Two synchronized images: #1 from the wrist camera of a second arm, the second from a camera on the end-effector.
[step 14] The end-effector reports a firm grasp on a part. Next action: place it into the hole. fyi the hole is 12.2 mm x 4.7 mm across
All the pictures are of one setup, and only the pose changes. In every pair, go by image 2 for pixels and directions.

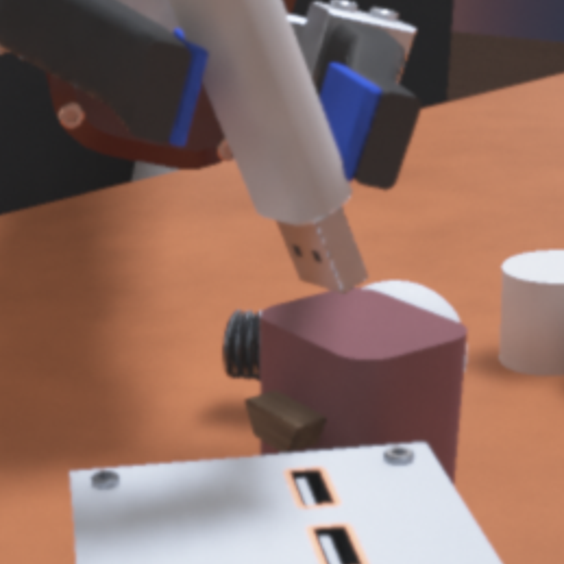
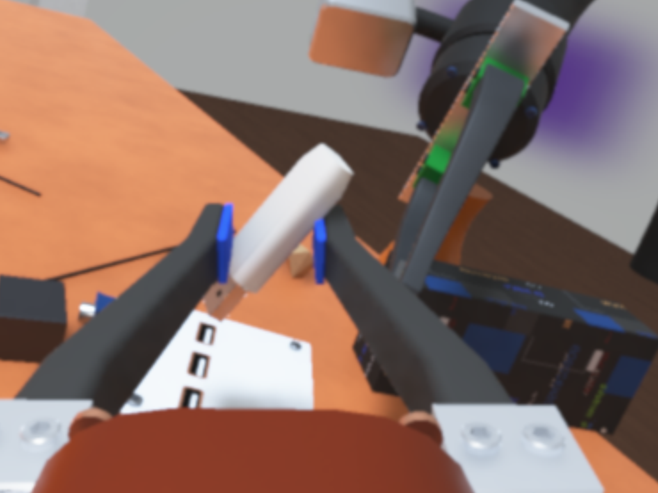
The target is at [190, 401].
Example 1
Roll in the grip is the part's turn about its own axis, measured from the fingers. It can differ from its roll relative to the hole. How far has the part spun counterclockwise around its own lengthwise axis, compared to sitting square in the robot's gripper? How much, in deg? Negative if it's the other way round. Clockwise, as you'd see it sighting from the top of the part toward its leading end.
+21.8

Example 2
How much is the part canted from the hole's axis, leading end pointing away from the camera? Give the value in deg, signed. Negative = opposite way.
-3.4

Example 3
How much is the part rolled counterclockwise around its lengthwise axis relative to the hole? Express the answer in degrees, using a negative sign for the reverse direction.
+20.8

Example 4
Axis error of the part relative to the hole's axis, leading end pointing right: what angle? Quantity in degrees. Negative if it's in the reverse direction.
-21.6

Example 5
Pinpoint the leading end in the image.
[210, 306]

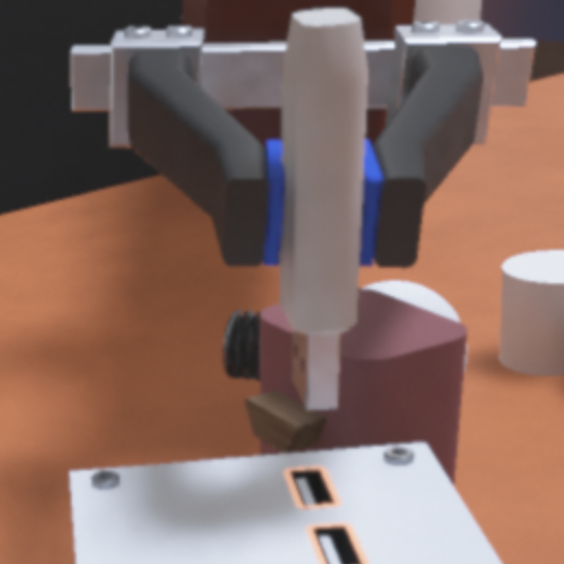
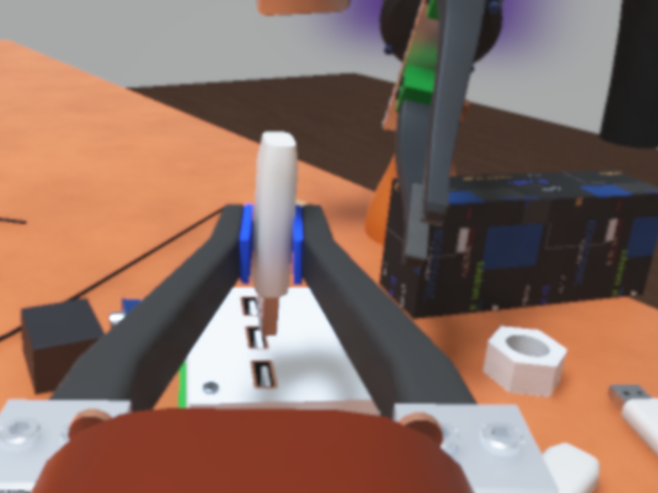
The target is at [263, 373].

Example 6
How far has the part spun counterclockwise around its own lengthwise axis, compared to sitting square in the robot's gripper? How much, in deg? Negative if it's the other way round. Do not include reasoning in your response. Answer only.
+7.9

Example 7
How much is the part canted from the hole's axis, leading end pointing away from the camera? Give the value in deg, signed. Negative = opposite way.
-0.2

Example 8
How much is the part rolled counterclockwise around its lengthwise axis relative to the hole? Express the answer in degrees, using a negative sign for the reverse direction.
0.0

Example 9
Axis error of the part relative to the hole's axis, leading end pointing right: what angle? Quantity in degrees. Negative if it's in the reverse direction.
+0.2

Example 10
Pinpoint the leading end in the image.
[266, 324]

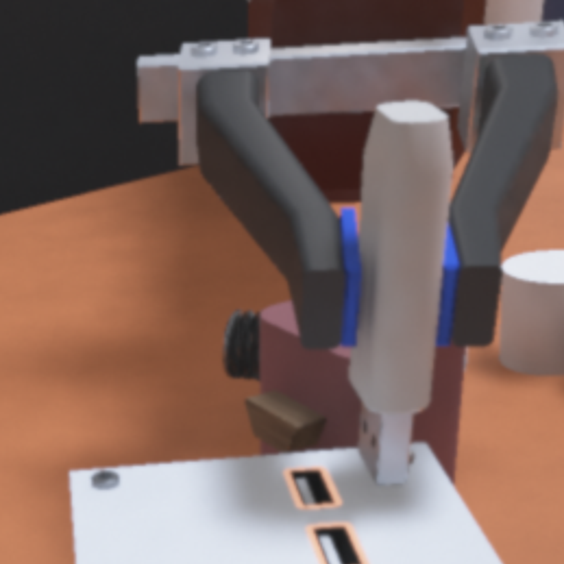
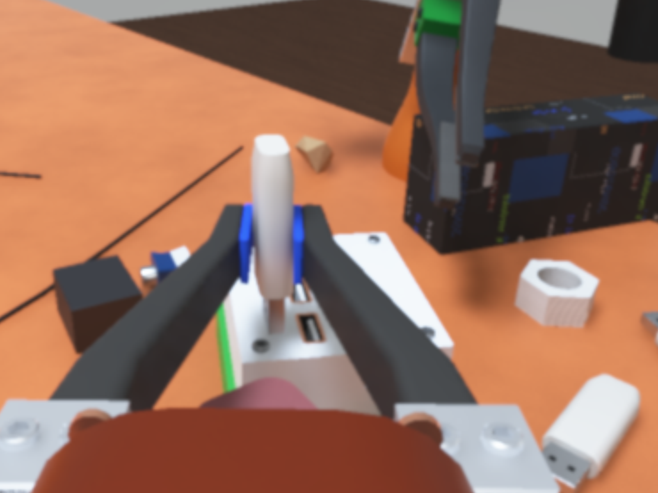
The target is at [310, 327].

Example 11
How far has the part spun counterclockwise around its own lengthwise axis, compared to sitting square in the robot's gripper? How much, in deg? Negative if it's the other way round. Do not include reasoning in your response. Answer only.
+10.2

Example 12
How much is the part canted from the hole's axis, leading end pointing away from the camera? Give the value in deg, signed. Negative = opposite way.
+0.3

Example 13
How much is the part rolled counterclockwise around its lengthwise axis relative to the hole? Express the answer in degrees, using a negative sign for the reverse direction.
+0.8

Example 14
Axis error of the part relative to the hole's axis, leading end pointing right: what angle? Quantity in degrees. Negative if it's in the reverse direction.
+1.5

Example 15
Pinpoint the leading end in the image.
[273, 321]

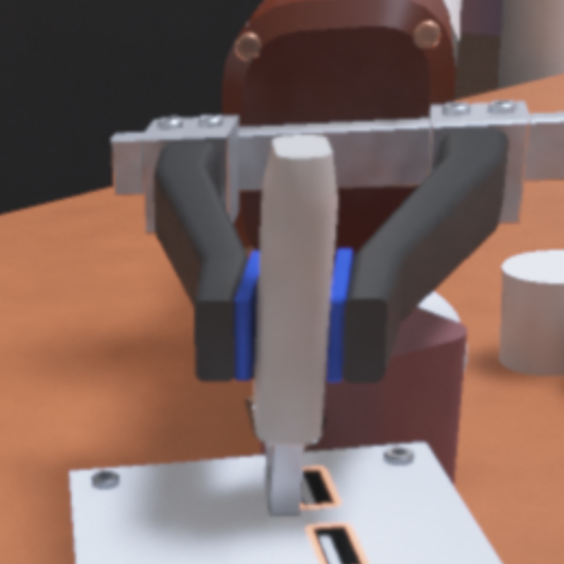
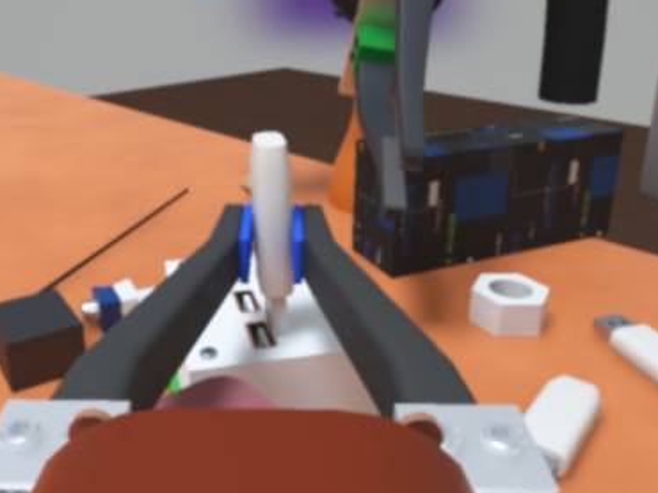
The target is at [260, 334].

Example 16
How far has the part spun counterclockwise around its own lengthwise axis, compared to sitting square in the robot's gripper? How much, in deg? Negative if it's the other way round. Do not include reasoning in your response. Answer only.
+8.8

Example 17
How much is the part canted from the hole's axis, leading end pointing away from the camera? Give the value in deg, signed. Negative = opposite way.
+0.6

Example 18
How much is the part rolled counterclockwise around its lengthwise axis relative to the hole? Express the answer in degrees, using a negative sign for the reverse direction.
-5.4

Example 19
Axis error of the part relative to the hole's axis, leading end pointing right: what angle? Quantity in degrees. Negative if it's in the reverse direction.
+2.2

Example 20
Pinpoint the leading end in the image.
[276, 324]

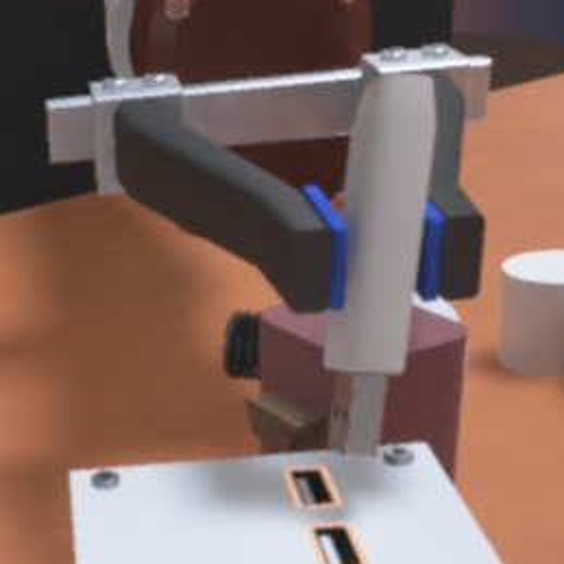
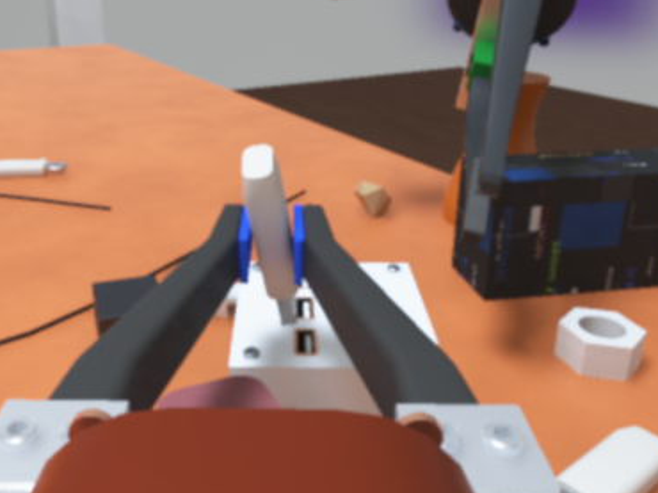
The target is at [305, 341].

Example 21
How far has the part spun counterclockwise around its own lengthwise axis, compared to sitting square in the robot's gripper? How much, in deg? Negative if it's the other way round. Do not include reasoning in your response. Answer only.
+1.5

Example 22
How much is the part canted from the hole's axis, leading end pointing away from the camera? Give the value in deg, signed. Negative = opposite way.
+19.0

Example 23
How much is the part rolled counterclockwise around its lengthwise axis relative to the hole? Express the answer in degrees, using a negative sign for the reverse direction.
0.0

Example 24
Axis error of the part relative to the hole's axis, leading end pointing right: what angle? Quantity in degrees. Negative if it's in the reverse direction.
+8.5

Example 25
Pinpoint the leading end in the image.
[288, 309]

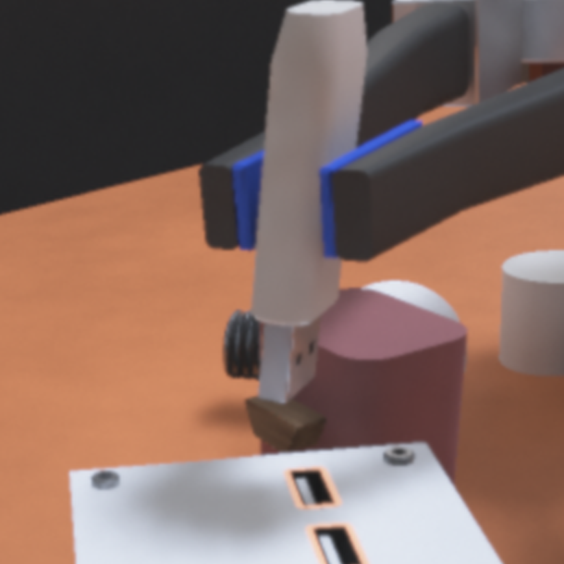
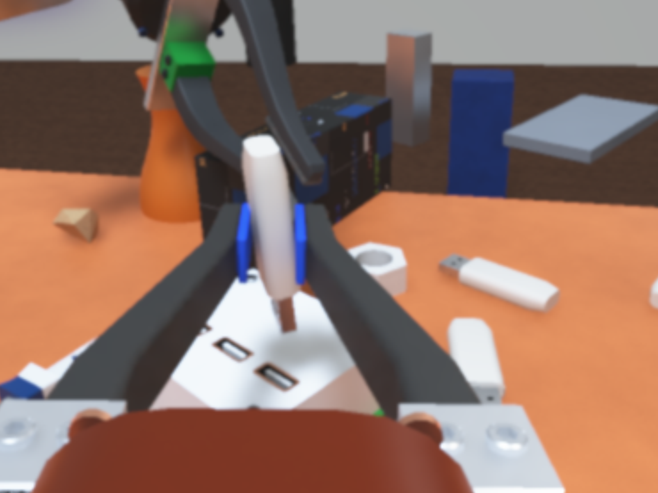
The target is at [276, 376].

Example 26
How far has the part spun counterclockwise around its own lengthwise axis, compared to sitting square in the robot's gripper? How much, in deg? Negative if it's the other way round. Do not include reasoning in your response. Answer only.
+14.3

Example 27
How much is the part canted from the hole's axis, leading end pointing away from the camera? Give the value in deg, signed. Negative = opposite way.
+3.1

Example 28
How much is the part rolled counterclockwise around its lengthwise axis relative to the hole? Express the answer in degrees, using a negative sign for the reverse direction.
-29.8

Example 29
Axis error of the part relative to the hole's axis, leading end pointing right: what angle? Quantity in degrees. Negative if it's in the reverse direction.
+3.5

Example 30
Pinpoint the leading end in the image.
[284, 320]
